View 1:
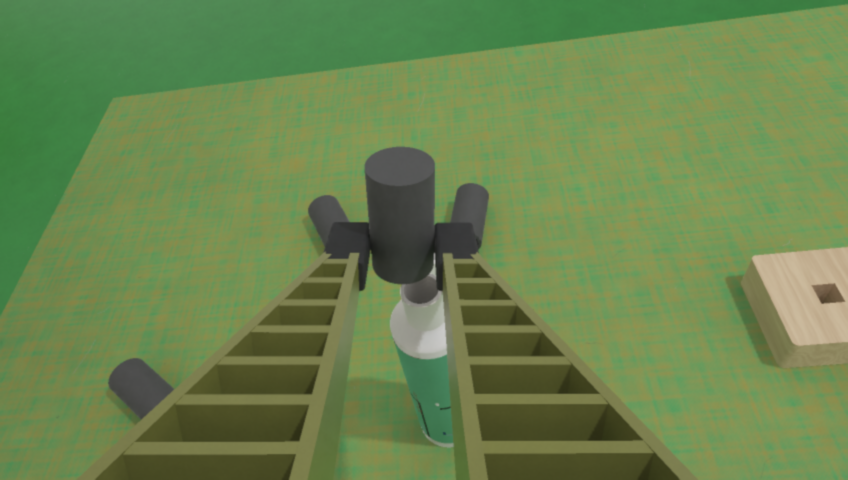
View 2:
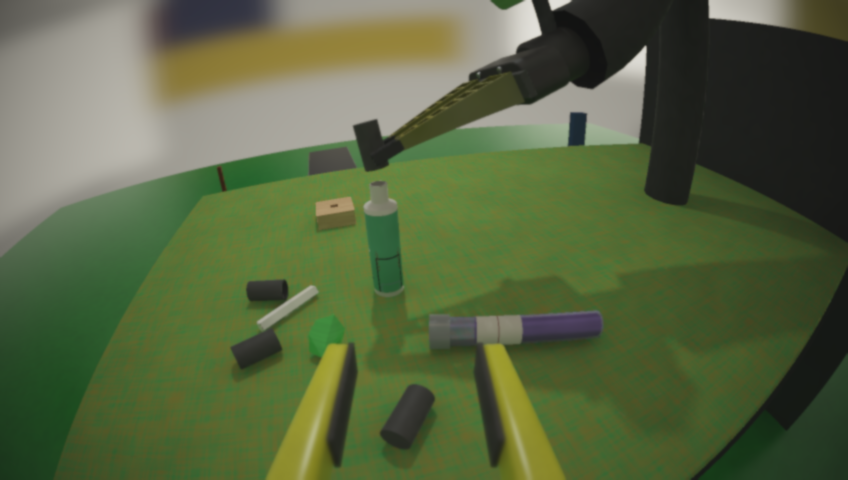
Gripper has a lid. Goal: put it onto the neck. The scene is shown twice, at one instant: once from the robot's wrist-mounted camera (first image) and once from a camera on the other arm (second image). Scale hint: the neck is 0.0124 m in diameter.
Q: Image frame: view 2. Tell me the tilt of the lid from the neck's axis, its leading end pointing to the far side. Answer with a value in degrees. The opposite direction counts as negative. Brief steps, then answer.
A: If it were straight, the lid would be seen about 74° from end-on
It's seen about 80° from end-on
Its tail end leans 80 - 74 = 6° to the far side, so its leading end points to the near side
Final answer: -6
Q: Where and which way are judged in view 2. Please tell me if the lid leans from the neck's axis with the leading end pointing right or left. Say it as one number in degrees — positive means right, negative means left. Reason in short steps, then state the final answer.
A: Leading end at (377, 167)
30 mm back along its center line: (365, 124)
If it were straight, that would be at (373, 123)
The difference has a component of 7.9 px left
At about 1.55 px/mm, that's 7.9 / 1.55 = 5.1 mm
Its tail end leans asin(5.1 / 30) = 10° that way, so its leading end points right
Final answer: 10
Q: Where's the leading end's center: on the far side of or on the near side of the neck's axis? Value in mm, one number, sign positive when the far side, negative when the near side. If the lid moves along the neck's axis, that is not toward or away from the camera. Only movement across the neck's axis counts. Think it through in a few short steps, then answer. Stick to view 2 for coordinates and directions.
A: View 2: leading end at (377, 167), neck at (378, 183)
View 1: leading end at (403, 263), neck at (421, 289)
Let g be the gap along the axis, d the offset away from view 2's camera, and s the offset to the right in view 2
s ≈ 0.3 mm
In view 2 it looks 10.5 mm out along the axis: 0.95 g + 0.32 d = 10.5
In view 1 it looks -3.3 mm across the axis (right is positive): 0.95 d - 0.3 s = -3.3
Solving: g = 12.2 mm, d = -3.4 mm
Final answer: -3.4
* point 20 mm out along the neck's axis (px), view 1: (411, 244)
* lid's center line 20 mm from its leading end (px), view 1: (401, 204)
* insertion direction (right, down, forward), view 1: [0.13, 0.65, 0.75]
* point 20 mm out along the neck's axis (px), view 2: (375, 155)
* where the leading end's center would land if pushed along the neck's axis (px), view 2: (378, 185)
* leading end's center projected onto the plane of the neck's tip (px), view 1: (409, 289)
